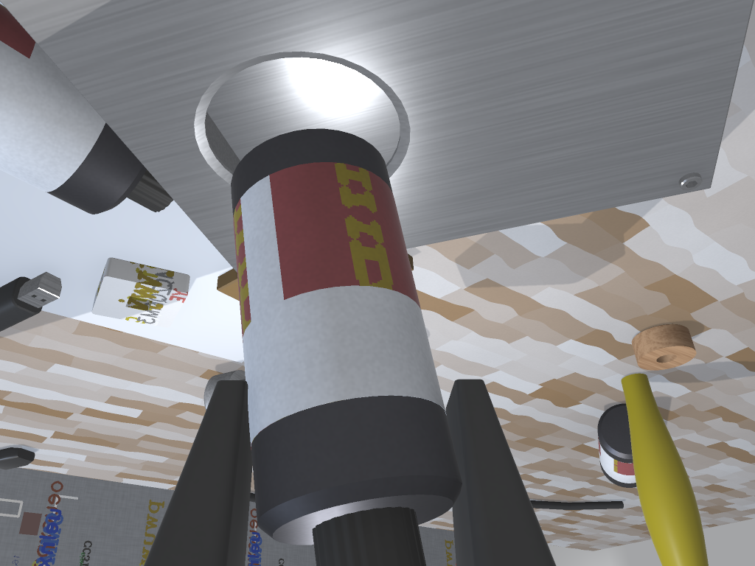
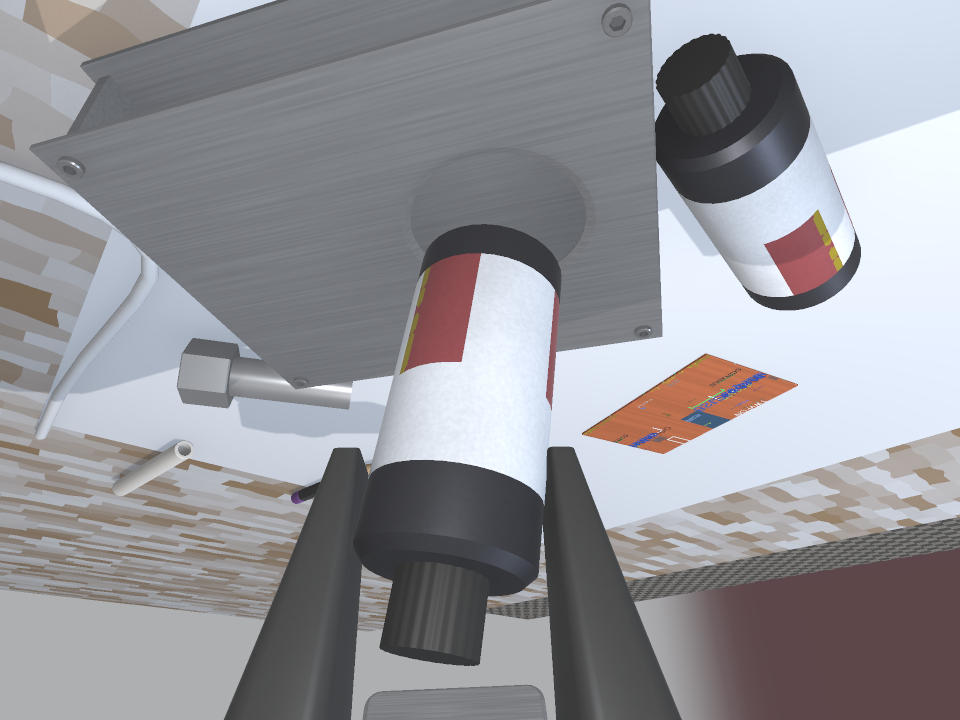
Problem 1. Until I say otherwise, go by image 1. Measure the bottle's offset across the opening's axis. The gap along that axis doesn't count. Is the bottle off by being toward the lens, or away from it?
Toward the lens, 1.3 mm.

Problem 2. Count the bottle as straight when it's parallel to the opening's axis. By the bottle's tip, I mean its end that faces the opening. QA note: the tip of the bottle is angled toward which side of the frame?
Left

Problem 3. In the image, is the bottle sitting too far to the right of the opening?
Yes

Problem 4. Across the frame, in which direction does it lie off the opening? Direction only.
right
